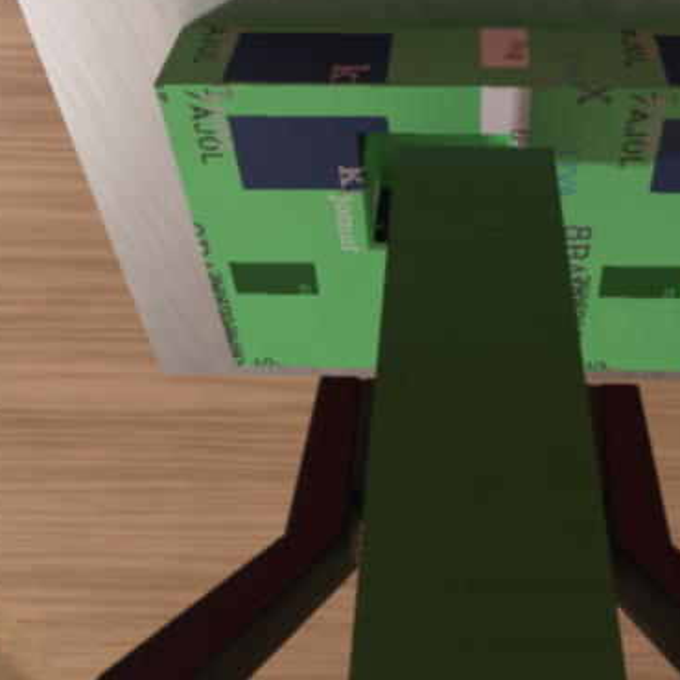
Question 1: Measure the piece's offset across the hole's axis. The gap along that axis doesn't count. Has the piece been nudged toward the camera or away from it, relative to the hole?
Toward it
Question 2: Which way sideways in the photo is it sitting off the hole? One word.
right
